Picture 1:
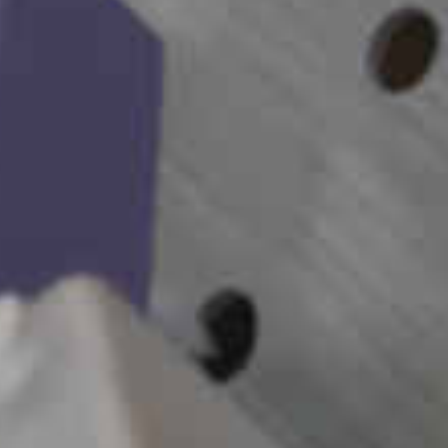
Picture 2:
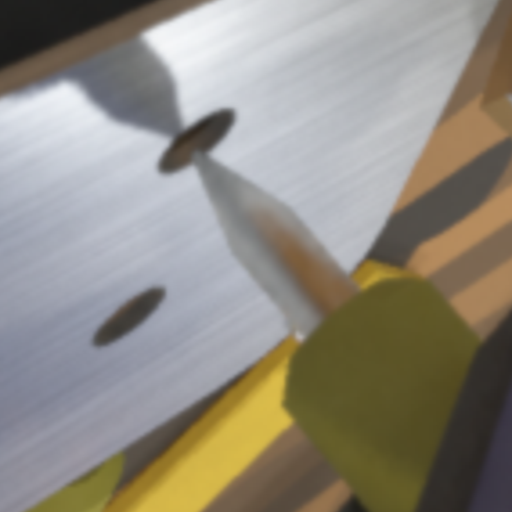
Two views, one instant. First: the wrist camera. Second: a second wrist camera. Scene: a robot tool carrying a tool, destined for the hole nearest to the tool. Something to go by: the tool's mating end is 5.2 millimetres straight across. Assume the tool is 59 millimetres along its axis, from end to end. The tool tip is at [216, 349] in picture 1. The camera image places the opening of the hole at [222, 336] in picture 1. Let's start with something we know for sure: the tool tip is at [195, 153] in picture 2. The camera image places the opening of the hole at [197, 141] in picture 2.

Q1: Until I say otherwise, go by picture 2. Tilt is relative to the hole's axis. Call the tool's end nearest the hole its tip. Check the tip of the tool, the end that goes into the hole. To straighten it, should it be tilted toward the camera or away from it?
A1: Away from it

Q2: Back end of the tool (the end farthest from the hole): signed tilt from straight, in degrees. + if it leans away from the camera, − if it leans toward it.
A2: 3°
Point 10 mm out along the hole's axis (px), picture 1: [137, 295]
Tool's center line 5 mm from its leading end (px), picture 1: [175, 325]
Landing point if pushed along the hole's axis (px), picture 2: [186, 142]

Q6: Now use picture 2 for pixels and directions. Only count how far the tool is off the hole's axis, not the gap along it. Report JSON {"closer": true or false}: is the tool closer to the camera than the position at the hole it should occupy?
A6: {"closer": true}
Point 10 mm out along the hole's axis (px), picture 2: [280, 237]
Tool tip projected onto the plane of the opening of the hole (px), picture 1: [225, 354]

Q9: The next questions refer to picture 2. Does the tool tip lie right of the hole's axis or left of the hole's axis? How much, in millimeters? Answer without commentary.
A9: Left, 1 mm
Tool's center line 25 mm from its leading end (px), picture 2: [411, 406]
